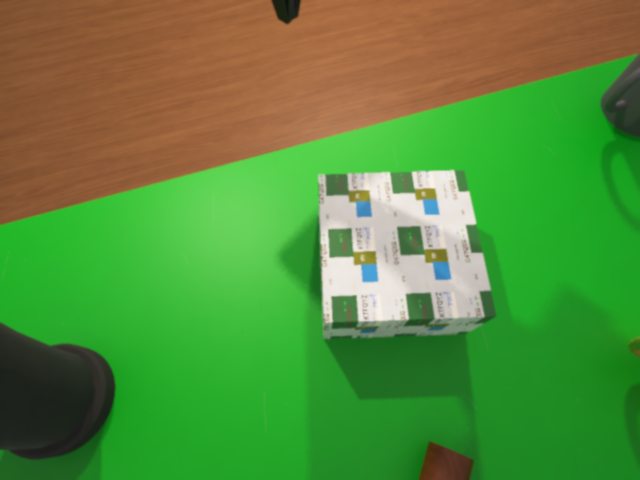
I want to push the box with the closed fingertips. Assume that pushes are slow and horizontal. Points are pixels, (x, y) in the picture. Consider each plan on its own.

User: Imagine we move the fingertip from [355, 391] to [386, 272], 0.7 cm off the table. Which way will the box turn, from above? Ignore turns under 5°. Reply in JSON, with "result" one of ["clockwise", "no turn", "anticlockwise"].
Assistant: {"result": "no turn"}

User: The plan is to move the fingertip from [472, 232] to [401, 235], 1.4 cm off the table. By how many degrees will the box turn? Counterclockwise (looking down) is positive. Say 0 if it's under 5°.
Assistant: 21

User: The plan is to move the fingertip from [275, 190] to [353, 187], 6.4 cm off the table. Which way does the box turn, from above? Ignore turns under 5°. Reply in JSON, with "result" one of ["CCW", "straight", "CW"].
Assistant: {"result": "CW"}

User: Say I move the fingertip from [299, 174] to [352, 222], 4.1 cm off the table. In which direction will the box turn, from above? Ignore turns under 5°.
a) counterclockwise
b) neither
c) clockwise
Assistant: b
